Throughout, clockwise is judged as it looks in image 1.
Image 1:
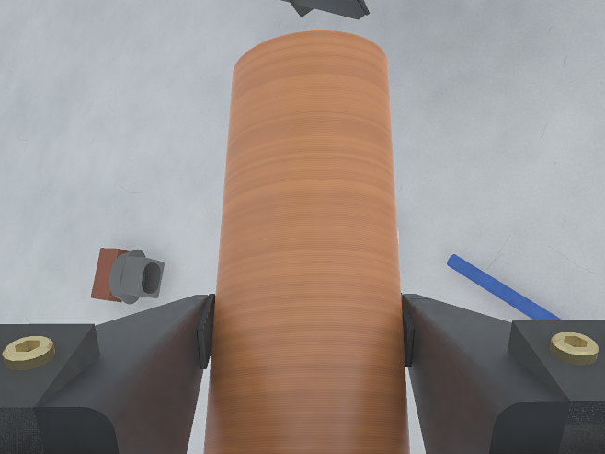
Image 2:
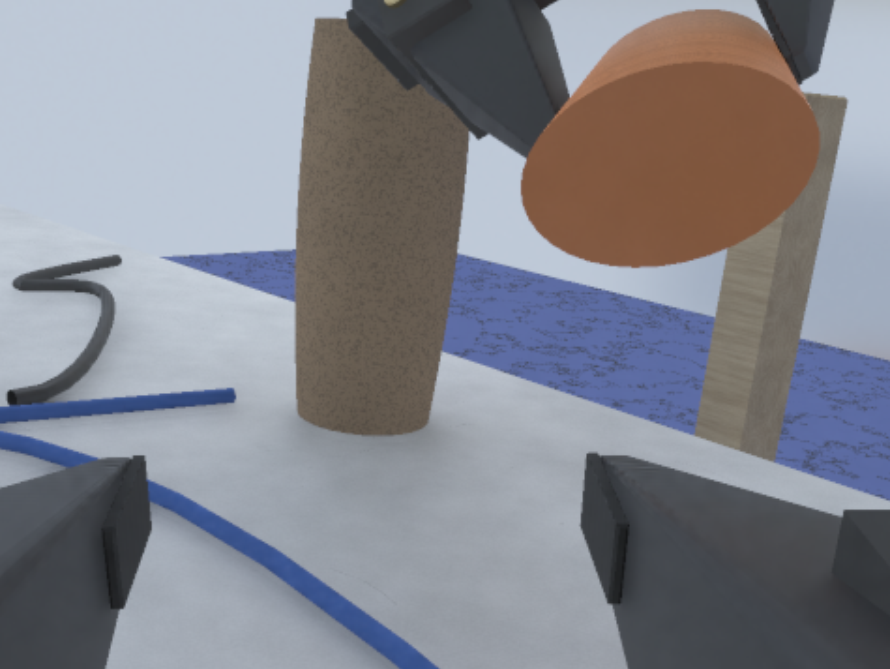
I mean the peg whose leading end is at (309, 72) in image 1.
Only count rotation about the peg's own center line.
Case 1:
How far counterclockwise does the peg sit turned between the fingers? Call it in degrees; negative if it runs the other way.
+14
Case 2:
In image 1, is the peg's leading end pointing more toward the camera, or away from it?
Away
